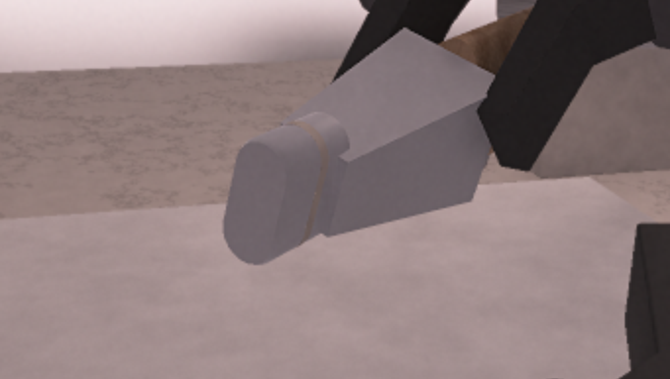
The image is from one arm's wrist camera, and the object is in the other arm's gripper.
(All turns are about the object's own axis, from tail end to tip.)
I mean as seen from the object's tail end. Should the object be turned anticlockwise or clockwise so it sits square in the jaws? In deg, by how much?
Clockwise, 19°

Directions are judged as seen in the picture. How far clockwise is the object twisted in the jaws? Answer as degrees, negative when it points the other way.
+19

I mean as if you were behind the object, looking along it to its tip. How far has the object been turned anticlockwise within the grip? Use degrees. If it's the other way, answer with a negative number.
+19

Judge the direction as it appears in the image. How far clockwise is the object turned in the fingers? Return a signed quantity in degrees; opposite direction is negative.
+19
